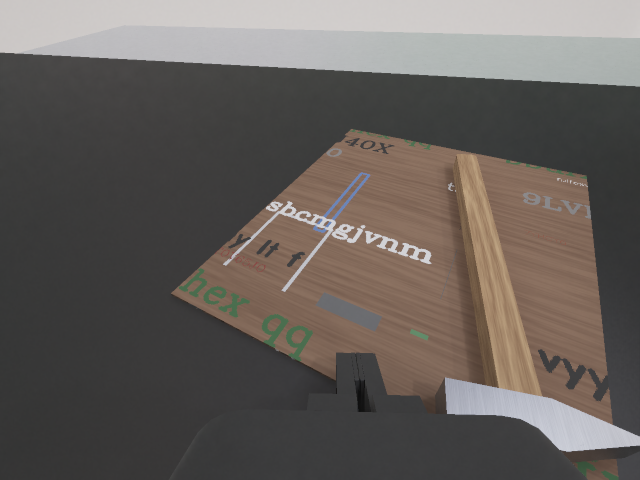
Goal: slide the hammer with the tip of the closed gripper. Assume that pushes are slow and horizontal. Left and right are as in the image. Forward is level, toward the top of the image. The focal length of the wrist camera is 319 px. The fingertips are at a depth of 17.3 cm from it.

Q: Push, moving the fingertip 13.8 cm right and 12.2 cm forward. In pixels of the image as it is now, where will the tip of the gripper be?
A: [512, 223]

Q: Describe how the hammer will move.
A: It slides, and turns clockwise by about 20° (seen from above).

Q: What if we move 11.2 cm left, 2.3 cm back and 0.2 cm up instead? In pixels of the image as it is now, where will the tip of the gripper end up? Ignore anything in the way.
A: [130, 419]
